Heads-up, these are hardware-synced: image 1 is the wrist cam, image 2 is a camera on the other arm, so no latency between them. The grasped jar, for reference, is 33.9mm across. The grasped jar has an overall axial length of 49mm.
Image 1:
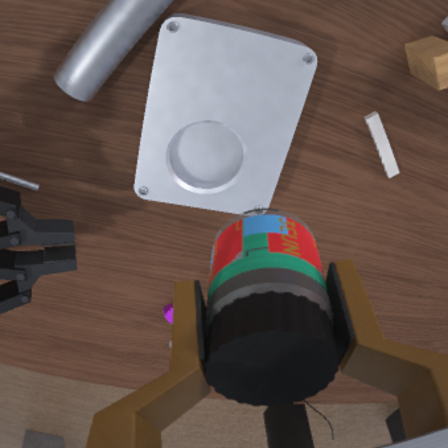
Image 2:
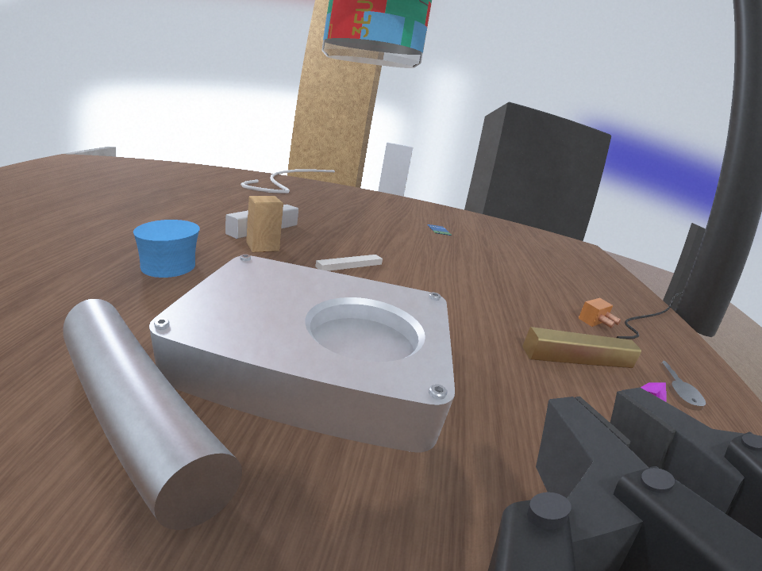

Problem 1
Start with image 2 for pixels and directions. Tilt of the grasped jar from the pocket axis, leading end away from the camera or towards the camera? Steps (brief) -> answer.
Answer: If it were straight, the grasped jar would be seen about 100° from end-on
It's seen about 94° from end-on
Its rear end leans 100 - 94 = 6° towards the camera, so its leading end points away from the camera
So: away
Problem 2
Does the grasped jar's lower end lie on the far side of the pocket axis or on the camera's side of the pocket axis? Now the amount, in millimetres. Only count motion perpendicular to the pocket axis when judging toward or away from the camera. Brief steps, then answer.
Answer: Image 2: leading end at (370,61), pocket at (365,325)
Image 1: leading end at (264,248), pocket at (206,158)
Let g be the gap along the axis, d the offset away from image 2's camera, and s the offset to the right in image 2
s ≈ -13.6 mm
In image 2 it looks 86.2 mm out along the axis: 0.86 g + 0.5 d + 0.03 s = 86.2
In image 1 it looks 16.8 mm across the axis (right is positive): 0.99 d - 0.15 s = 16.8
Solving: g = 92.0 mm, d = 14.9 mm
So: 14.9 mm to the far side
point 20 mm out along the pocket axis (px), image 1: (207,176)
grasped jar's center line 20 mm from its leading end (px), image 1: (267,290)
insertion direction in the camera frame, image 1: [-0.08, -0.58, 0.81]
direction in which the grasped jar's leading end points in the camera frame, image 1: [0.03, -0.55, 0.83]
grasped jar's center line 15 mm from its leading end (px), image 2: (377,20)
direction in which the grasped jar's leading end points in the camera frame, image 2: [-0.14, 0.85, 0.50]
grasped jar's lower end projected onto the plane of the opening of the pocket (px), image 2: (333,301)
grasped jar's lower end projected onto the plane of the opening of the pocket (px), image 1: (237,137)
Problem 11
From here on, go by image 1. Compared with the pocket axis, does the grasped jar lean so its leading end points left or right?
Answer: right
